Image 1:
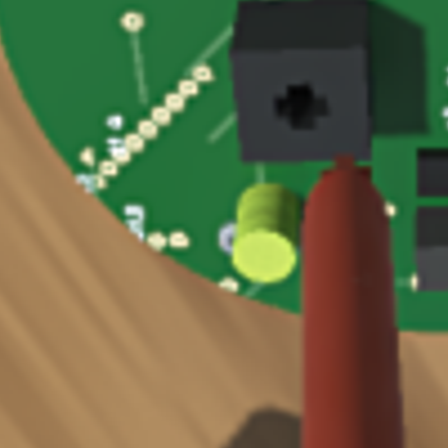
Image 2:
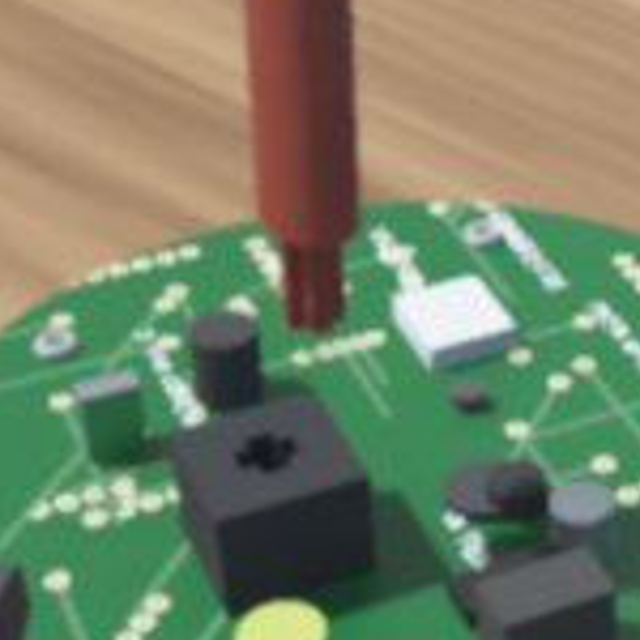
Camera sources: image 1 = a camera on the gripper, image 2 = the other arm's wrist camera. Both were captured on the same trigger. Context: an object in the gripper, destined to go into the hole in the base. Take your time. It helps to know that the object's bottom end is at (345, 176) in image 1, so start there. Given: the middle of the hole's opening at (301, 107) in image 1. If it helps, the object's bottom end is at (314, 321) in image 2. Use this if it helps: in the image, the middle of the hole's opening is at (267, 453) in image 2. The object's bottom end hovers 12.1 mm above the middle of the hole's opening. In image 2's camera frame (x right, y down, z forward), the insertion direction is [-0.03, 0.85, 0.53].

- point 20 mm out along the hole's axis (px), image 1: (287, 225)
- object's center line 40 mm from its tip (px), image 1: (353, 429)
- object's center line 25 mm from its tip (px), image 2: (299, 38)
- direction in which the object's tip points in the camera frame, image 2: [-0.04, 0.90, 0.43]
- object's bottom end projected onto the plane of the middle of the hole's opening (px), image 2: (324, 437)
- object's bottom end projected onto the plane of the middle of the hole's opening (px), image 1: (351, 107)
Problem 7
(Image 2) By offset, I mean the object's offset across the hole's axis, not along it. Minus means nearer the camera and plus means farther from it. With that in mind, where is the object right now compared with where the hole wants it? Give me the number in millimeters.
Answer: +1.2 mm
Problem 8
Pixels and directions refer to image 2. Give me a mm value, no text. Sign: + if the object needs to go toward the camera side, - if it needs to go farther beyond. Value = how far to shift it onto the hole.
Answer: 1.2
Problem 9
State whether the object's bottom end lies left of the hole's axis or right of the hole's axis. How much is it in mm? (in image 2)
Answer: right, 4.9 mm
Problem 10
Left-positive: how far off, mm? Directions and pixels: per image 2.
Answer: -4.9 mm
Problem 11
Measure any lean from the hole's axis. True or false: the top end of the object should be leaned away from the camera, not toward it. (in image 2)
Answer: False
